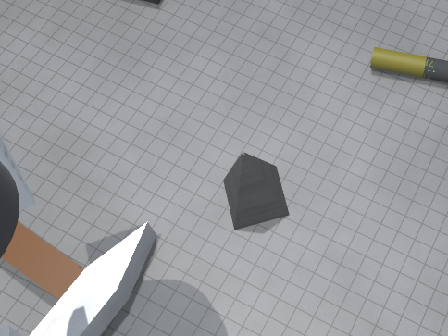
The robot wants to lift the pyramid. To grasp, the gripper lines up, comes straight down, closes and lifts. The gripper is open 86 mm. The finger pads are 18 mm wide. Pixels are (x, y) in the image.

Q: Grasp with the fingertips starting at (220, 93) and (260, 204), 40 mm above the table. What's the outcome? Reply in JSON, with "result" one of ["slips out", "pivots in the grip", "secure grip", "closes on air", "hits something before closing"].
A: {"result": "secure grip"}
